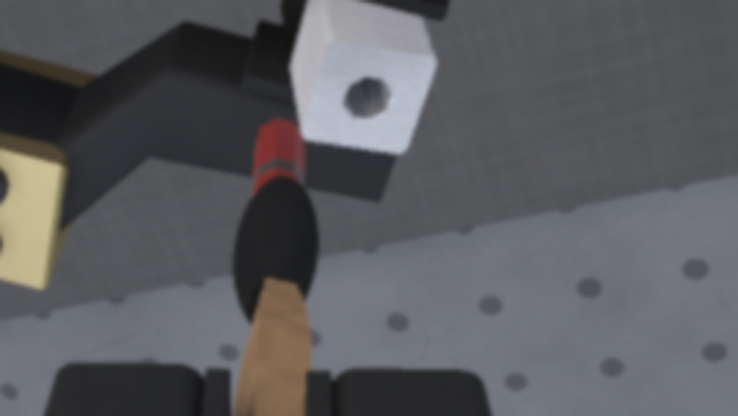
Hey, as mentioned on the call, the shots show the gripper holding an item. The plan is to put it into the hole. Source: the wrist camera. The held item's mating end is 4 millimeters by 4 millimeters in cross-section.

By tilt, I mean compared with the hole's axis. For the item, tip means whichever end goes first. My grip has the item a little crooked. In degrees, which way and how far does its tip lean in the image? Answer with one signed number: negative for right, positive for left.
-5°
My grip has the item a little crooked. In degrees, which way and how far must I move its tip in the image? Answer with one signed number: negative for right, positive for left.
5°
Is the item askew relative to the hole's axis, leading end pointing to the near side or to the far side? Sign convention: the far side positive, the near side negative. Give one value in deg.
7
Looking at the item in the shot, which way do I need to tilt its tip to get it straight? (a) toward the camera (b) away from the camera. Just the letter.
a
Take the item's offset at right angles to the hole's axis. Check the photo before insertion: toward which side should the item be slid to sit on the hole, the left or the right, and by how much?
The right, 9 mm
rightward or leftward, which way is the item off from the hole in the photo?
leftward
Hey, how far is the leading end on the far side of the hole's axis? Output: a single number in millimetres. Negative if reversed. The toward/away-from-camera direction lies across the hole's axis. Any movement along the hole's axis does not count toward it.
-4
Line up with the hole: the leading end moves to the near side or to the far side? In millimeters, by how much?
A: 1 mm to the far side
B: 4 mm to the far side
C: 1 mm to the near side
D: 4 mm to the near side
B
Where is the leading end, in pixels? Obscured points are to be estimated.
x=279, y=139
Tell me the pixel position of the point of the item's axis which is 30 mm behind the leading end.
x=272, y=335
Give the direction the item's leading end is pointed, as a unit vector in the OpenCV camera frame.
[0.06, -0.64, 0.77]
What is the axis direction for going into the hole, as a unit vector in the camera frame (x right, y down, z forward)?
[-0.04, -0.71, 0.70]
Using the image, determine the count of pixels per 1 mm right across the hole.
10.8
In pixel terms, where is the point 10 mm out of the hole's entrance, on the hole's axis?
x=382, y=159
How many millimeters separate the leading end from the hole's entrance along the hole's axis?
9 mm
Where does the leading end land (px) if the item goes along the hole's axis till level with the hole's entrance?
x=271, y=86
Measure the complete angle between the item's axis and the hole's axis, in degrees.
8°
